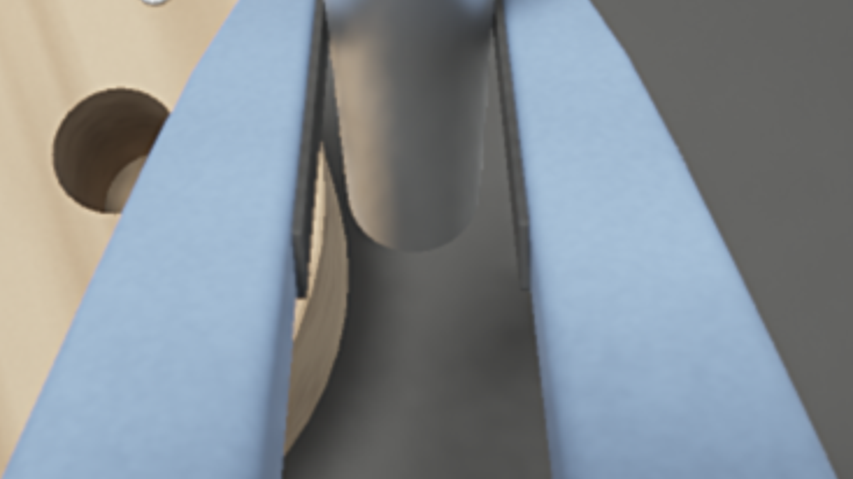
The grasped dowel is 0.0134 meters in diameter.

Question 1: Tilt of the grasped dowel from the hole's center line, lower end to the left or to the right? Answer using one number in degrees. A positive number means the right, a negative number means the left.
-0.3

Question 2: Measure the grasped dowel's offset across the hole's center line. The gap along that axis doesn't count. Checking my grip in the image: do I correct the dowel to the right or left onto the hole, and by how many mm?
Left, 37.7 mm

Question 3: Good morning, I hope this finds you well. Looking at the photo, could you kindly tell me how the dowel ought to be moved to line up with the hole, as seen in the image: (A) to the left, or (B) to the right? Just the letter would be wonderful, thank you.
A

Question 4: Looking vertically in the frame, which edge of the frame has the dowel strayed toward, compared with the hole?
The bottom edge

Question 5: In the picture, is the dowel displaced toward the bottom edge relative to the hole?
Yes

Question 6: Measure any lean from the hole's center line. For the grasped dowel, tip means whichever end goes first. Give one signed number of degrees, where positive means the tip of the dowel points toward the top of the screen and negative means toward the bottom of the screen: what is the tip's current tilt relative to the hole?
-8.2

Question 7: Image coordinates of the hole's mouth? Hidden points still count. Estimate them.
(116, 150)

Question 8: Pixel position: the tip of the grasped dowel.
(414, 192)

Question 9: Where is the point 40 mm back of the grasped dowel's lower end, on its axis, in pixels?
(410, 17)

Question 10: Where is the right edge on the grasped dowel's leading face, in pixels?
(470, 192)

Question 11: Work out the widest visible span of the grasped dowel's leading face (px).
113 px

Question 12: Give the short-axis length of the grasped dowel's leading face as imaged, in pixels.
106 px

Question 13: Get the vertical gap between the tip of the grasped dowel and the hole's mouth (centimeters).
3.65 cm

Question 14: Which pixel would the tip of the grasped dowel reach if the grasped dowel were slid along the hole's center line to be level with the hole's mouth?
(418, 256)

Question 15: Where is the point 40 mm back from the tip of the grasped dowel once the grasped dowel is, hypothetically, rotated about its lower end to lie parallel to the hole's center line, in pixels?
(407, 84)
